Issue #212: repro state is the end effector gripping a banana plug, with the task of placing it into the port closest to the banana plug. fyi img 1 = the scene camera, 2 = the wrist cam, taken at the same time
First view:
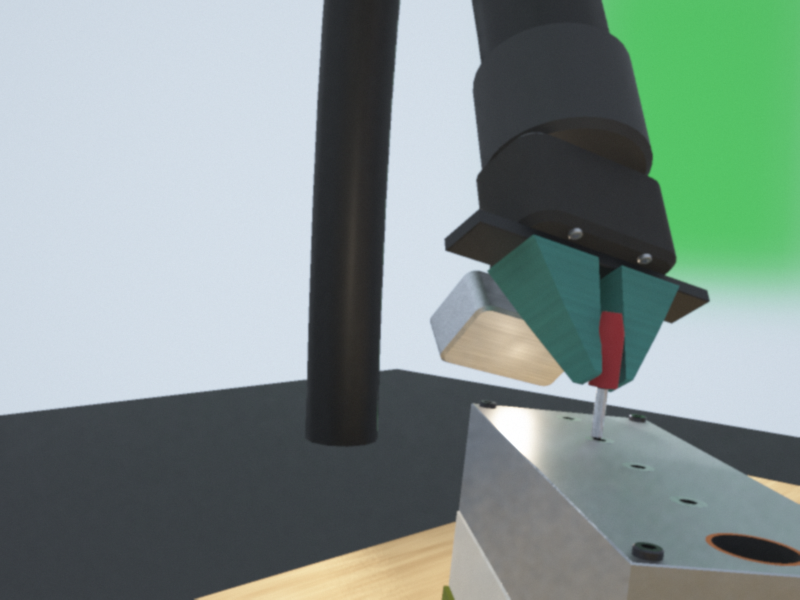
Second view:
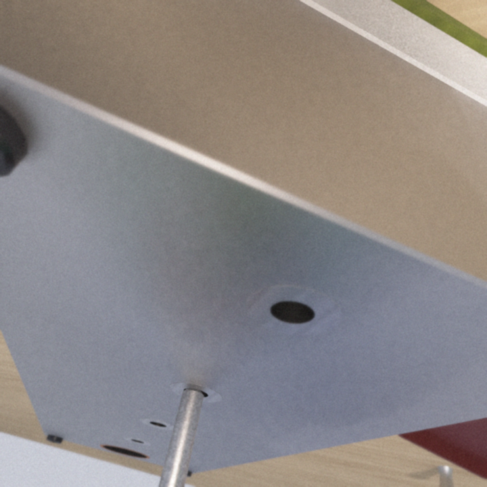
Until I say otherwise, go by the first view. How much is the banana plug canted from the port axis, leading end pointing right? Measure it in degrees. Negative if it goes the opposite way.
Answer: 0
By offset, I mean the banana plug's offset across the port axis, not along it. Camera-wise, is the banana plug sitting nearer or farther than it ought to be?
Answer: farther
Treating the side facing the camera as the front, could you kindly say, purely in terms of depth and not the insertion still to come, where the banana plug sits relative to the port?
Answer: Behind it
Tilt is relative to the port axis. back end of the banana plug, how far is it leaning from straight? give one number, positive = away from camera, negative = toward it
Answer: +2°
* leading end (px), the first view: [596, 438]
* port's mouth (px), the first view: [599, 439]
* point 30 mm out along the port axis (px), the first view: [610, 354]
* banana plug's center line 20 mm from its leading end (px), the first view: [603, 381]
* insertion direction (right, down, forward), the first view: [-0.11, 0.99, 0.06]
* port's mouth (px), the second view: [196, 392]
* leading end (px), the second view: [194, 390]
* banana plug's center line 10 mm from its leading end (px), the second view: [179, 452]
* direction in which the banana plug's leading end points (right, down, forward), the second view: [0.14, -0.73, 0.66]
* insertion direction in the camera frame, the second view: [0.17, -0.75, 0.64]
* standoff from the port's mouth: 0 mm
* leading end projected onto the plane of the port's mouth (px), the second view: [194, 389]
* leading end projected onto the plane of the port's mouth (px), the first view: [596, 438]
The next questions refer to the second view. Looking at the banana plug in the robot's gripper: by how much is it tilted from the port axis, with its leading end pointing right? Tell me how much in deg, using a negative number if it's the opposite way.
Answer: -1
